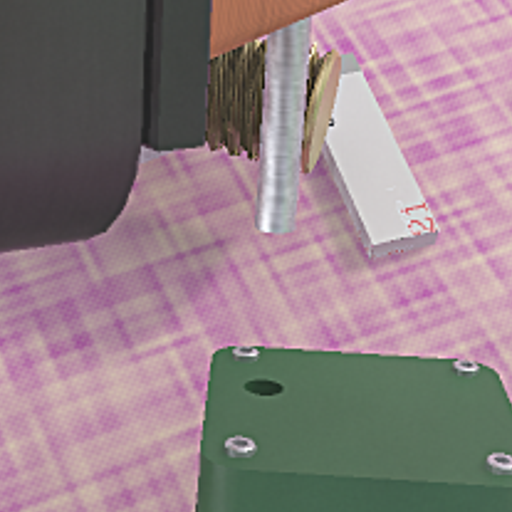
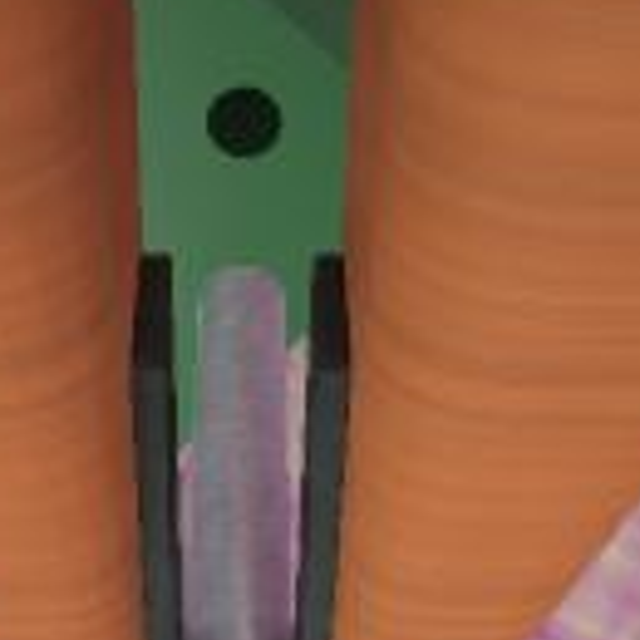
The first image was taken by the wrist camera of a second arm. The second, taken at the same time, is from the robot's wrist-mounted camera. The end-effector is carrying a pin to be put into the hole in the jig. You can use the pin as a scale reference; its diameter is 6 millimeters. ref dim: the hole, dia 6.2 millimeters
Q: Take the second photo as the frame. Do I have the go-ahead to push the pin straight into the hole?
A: Yes. It's lined up and straight, so slide it straight in.
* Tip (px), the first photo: (274, 227)
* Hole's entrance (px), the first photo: (263, 387)
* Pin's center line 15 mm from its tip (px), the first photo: (282, 125)
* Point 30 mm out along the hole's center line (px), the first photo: (277, 198)
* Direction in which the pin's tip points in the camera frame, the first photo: [-0.06, 0.92, 0.38]
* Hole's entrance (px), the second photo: (244, 123)
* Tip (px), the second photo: (241, 302)
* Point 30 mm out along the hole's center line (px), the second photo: (241, 341)
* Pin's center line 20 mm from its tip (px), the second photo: (239, 496)
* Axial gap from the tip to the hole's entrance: 26 mm
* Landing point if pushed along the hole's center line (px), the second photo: (244, 121)
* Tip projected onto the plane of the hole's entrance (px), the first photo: (263, 387)
